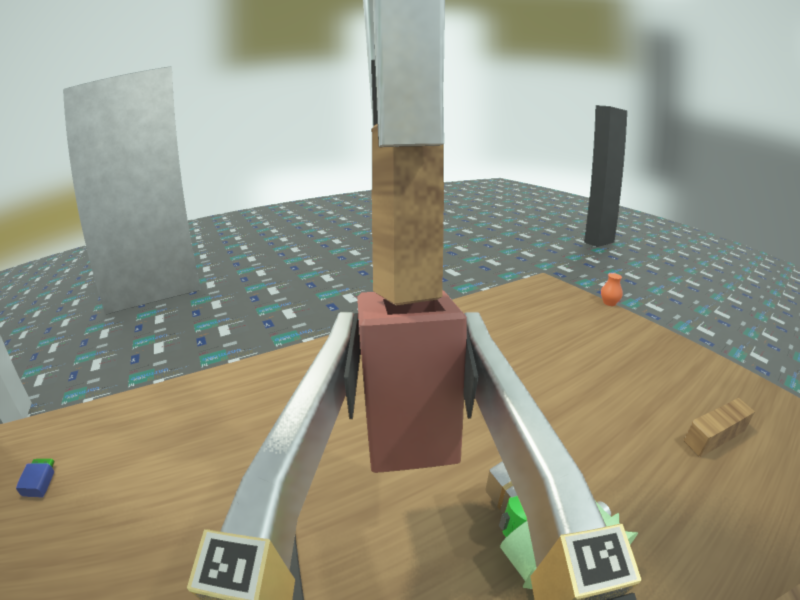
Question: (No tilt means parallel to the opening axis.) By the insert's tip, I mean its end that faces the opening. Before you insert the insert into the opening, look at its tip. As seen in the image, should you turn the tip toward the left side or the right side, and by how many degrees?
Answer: The right side, 2 degrees

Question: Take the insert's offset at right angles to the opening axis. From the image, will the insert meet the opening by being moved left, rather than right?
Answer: No

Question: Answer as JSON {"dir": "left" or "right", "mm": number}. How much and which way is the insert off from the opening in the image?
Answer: {"dir": "left", "mm": 2}

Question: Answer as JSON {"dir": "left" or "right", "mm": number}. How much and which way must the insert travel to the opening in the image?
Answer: {"dir": "right", "mm": 2}
